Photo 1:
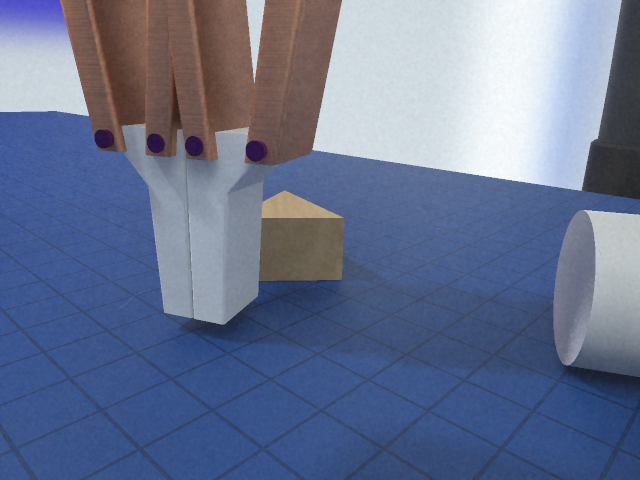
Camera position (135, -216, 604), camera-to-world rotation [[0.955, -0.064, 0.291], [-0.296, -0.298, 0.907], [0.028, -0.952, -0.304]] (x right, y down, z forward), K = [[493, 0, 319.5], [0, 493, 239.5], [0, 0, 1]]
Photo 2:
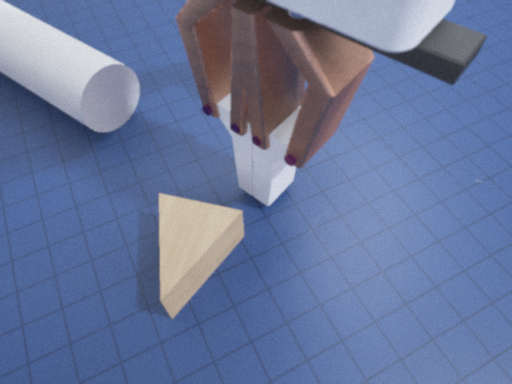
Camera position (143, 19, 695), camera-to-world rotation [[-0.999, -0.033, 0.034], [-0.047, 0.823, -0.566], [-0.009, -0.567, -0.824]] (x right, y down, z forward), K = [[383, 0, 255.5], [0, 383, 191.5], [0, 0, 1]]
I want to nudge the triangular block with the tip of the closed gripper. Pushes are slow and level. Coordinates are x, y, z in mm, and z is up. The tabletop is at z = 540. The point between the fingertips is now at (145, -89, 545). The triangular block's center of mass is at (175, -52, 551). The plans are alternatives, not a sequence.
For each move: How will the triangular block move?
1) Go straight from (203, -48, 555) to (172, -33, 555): It slides, and turns counterclockwise by about 45° (seen from above).
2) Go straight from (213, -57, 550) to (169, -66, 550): It slides, and turns clockwise by about 55° (seen from above).
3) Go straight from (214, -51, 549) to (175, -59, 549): It slides, and turns clockwise by about 50° (seen from above).
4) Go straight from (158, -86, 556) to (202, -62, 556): It slides, and turns counterclockwise by about 35° (seen from above).
